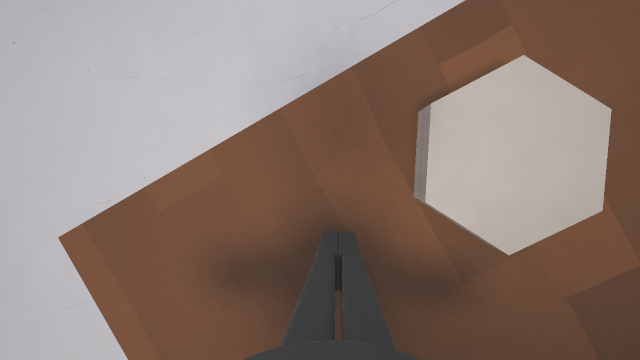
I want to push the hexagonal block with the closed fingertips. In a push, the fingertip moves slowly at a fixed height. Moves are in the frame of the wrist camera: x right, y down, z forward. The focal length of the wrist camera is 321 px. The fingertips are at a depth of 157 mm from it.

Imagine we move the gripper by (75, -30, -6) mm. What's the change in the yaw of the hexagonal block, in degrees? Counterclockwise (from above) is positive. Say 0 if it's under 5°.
13

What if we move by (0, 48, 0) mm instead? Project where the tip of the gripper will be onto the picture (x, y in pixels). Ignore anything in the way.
(338, 347)

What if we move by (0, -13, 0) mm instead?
(338, 221)
